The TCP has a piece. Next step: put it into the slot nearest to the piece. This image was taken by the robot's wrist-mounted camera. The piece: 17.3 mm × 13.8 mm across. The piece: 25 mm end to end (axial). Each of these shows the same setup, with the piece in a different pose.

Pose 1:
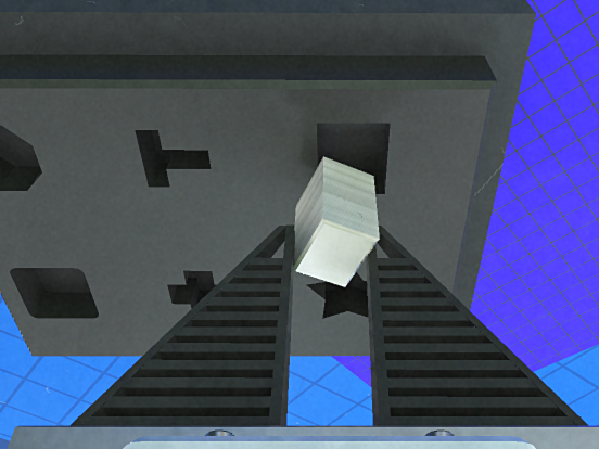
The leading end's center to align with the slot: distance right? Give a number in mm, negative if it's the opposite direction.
4.9

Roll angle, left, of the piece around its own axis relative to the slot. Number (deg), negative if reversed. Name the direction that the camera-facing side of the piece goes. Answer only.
-25

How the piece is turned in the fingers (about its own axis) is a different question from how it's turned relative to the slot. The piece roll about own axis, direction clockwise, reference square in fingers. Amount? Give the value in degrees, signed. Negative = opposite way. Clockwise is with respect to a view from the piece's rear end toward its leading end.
25

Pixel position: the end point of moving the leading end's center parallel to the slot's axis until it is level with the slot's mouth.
[333, 174]

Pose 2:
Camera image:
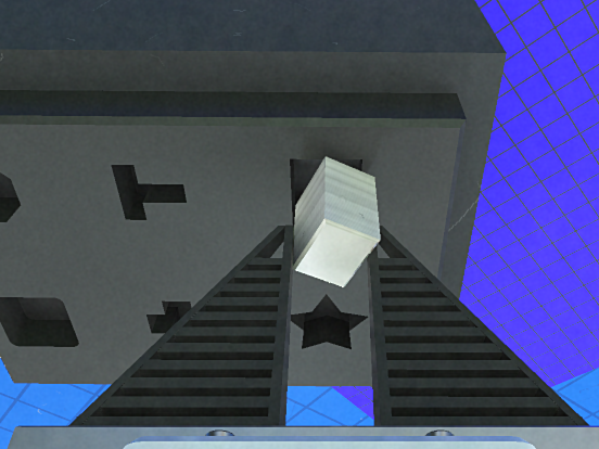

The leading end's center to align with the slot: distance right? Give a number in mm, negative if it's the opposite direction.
-2.1

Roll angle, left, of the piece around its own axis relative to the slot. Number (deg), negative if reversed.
-27

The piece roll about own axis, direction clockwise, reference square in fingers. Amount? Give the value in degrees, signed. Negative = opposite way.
27

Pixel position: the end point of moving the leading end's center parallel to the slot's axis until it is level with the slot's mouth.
[334, 184]

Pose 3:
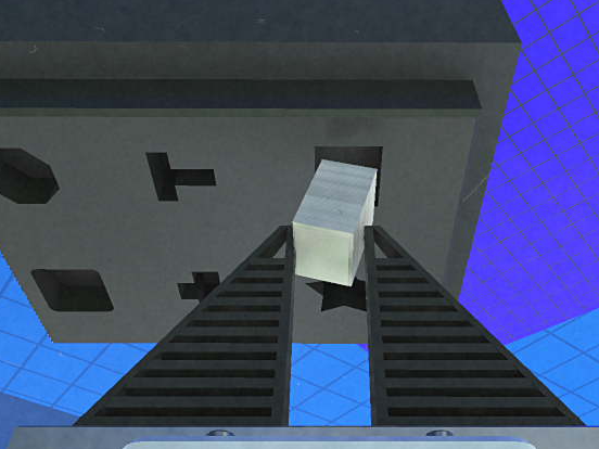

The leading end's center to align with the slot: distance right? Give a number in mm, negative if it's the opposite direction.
-0.3

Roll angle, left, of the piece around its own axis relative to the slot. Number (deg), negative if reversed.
0

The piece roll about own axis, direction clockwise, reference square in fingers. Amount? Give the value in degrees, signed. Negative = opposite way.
0

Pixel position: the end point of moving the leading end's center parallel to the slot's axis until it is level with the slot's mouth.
[348, 157]

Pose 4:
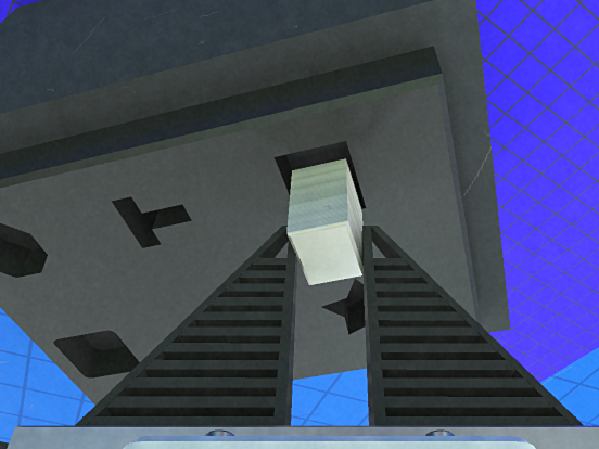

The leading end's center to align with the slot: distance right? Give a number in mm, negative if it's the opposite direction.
-1.6

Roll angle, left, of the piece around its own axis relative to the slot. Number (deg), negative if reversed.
0

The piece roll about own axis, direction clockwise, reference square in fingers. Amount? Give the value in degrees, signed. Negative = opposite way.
-15

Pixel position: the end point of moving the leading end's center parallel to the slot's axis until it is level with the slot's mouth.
[328, 188]

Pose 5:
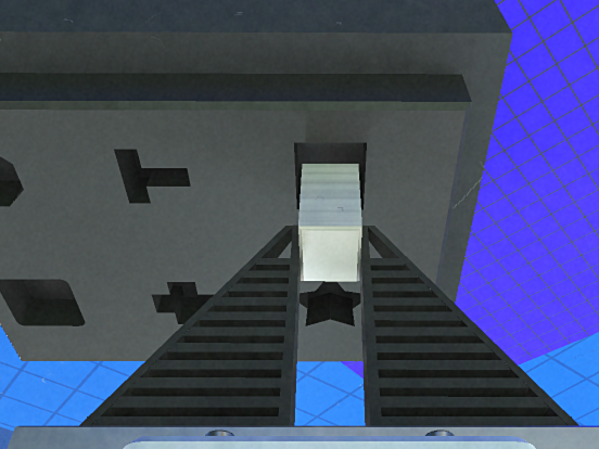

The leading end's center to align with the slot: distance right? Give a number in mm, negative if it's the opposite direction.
0.0

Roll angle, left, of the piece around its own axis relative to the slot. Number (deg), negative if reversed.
0

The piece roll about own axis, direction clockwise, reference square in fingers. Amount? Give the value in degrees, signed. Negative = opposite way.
0

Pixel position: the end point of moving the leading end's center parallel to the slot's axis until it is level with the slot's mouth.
[330, 177]

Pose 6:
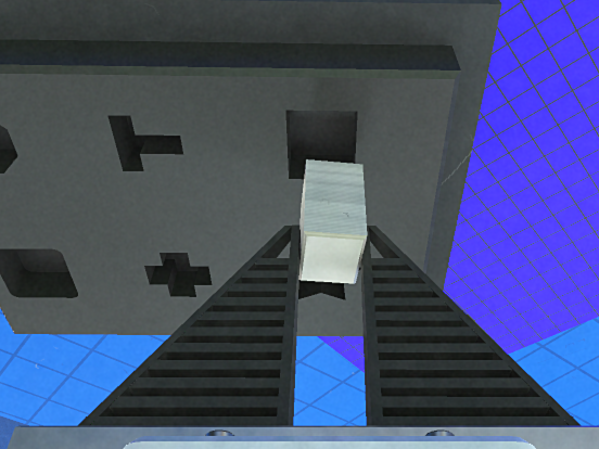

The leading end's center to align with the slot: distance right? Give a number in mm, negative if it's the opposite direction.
-2.4

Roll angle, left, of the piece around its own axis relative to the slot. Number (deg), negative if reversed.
-6

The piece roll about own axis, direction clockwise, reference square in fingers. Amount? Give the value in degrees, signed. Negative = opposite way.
7

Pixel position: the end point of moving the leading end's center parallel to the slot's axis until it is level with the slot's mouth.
[330, 157]

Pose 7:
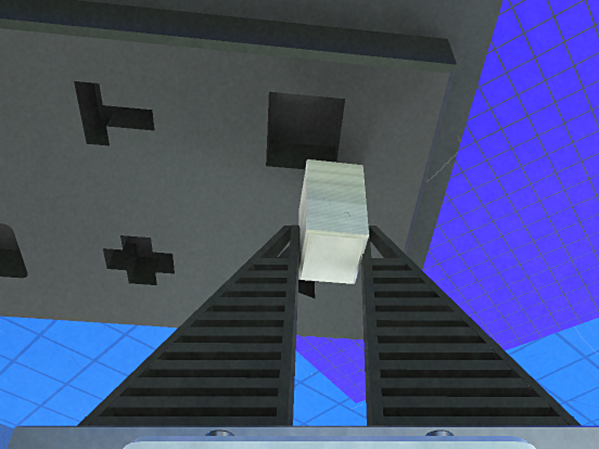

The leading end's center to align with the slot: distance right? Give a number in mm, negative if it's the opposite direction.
-7.0

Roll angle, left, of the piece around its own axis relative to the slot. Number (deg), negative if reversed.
-3

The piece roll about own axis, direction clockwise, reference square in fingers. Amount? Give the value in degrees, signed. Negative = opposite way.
9

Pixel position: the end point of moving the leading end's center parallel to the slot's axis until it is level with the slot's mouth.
[329, 170]

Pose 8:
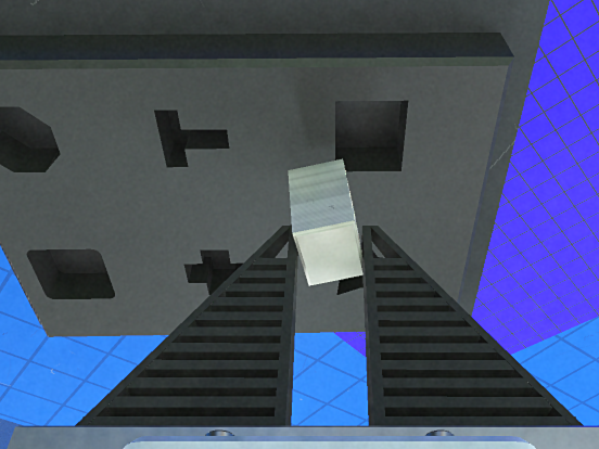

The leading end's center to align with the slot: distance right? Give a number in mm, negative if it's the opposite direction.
13.4

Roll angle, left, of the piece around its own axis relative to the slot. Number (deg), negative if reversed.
11

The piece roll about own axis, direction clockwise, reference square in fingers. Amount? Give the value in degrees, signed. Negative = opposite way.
-11

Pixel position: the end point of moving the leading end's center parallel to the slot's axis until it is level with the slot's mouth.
[321, 163]
